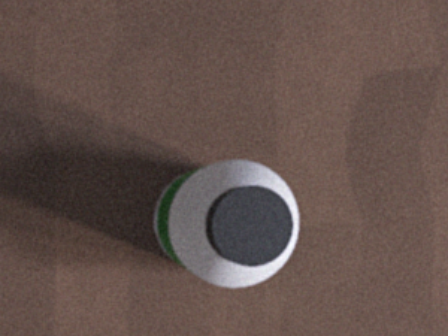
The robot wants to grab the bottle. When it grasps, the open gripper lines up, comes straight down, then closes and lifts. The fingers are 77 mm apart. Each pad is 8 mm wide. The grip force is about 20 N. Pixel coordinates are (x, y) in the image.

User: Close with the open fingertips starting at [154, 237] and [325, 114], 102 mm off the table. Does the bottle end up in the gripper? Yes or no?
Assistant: No
